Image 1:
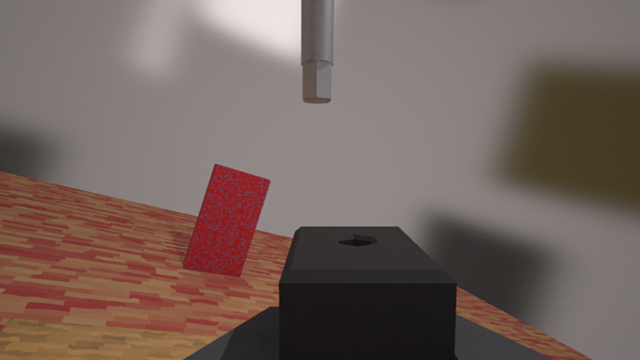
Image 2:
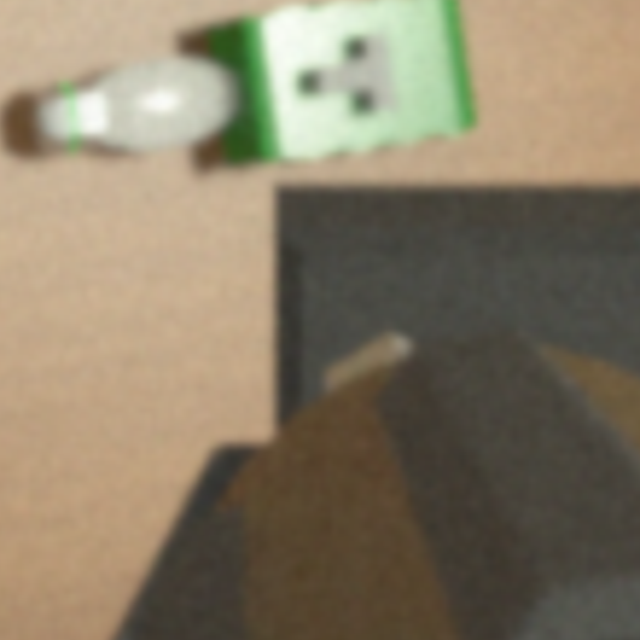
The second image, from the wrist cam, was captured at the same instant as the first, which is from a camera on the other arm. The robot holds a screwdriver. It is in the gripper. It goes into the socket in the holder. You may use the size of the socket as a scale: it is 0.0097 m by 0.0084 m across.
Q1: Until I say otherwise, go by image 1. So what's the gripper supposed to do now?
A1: Shift the screwdriver 10 mm to the right and 10 mm toward the viewer. Then push it straight in.
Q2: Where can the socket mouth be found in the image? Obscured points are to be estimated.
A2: (355, 240)
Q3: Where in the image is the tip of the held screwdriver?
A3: (316, 101)
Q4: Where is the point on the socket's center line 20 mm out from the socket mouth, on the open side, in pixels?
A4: (356, 160)
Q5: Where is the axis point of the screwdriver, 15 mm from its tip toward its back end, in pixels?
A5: (317, 45)
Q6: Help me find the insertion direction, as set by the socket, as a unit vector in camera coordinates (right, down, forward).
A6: [0.00, 1.00, 0.08]
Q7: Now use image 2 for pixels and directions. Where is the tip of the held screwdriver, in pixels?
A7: (390, 408)
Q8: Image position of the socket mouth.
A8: (506, 485)
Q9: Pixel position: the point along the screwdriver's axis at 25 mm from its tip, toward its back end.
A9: (417, 477)
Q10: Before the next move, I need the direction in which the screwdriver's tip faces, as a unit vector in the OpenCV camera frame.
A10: [-0.02, 0.14, 0.99]
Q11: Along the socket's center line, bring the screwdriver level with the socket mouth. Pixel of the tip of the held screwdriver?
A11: (368, 334)
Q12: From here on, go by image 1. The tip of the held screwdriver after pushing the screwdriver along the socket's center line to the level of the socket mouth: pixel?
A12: (316, 230)
